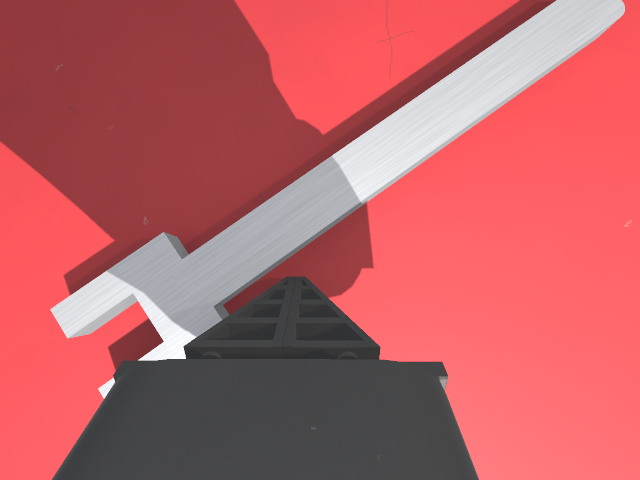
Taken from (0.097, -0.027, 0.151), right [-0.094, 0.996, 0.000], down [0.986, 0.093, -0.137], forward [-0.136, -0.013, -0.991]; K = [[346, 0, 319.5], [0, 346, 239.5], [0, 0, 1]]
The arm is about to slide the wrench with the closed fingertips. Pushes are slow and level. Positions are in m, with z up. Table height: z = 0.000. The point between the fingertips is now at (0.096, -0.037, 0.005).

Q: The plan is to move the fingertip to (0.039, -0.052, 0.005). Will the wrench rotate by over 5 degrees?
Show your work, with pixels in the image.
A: The push goes from (296, 282) to (276, 151).
In the image, it goes mostly up.
The center of mass is at (342, 185).
The push's line passes left of the center of mass.
Pushing up, left of the center of mass, turns it clockwise.
Answer: Yes.

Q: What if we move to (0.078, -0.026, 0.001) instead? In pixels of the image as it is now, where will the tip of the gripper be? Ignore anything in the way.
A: (326, 243)
